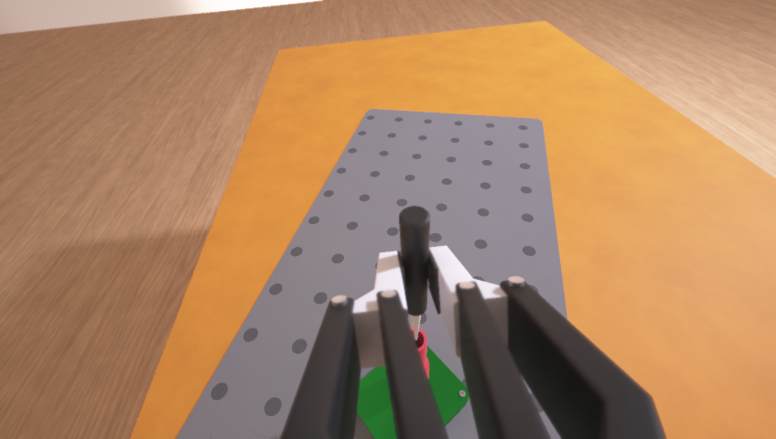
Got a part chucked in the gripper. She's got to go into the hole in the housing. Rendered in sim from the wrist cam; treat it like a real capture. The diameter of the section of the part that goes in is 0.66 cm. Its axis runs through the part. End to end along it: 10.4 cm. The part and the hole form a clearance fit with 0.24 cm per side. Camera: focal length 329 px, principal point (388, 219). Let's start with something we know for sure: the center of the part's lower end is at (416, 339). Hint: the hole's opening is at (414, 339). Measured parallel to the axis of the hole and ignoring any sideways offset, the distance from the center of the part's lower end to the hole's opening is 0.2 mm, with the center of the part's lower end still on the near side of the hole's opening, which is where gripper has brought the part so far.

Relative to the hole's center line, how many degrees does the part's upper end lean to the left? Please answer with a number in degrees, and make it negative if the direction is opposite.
0
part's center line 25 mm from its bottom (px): (415, 318)
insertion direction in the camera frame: [0.07, 0.69, 0.72]
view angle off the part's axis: 24°
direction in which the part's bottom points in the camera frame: [0.07, 0.69, 0.72]
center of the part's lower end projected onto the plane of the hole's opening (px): (416, 339)
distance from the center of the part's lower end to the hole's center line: 1.0 mm
